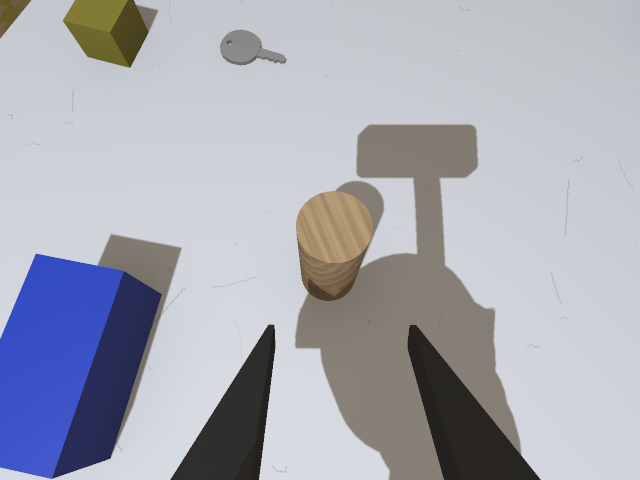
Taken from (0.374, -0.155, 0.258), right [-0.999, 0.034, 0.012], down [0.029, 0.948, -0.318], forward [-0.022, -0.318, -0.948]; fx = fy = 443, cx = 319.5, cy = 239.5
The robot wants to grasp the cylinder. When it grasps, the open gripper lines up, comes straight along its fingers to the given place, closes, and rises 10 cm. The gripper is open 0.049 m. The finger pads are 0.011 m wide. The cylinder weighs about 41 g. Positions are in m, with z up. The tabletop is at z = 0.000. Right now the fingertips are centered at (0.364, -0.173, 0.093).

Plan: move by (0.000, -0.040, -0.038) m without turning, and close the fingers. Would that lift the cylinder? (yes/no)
yes

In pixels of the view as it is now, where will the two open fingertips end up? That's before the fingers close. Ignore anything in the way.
(282, 259) and (385, 259)

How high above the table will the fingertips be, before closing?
0.056 m
